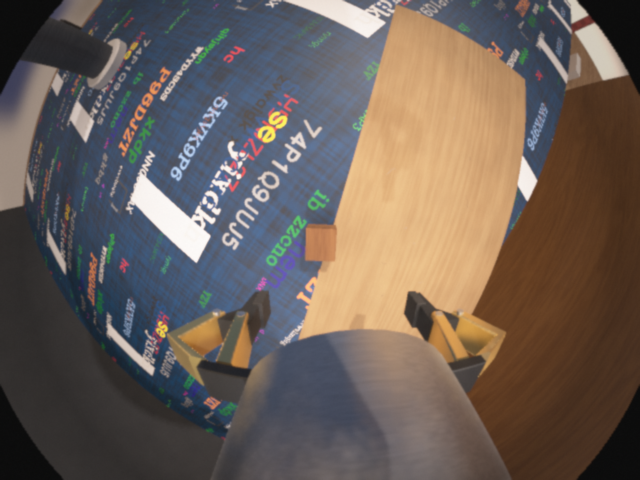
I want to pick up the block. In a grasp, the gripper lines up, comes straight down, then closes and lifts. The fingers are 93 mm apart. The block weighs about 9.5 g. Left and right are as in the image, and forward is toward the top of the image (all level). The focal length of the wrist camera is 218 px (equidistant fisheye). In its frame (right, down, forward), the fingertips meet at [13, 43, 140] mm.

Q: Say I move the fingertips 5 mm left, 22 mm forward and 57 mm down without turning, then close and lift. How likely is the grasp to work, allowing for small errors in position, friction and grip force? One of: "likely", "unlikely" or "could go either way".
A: likely
